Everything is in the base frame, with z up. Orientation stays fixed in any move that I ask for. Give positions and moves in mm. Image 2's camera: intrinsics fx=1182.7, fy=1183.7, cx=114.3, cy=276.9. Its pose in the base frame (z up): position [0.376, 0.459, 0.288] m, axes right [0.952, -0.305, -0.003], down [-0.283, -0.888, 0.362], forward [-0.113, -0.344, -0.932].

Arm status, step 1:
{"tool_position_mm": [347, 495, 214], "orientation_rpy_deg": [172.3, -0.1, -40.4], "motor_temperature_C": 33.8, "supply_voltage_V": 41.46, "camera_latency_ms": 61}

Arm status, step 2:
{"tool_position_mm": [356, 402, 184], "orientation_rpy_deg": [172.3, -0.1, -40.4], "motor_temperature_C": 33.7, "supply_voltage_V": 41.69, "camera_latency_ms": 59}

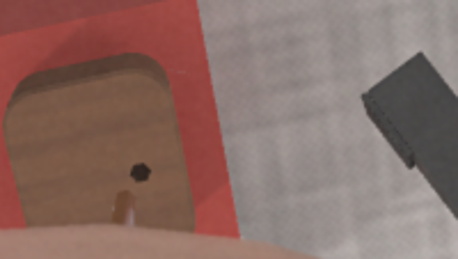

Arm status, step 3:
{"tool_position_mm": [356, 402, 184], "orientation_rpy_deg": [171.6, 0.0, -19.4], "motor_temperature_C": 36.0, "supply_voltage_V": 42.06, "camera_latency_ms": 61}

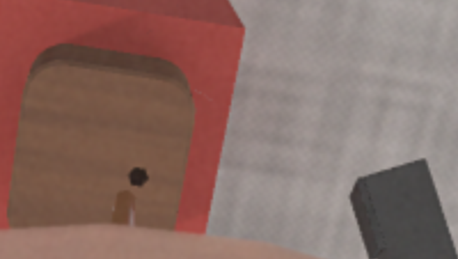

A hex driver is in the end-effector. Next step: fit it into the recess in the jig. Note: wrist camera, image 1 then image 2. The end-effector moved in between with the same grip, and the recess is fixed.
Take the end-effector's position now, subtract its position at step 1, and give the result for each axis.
[9, -93, -30]
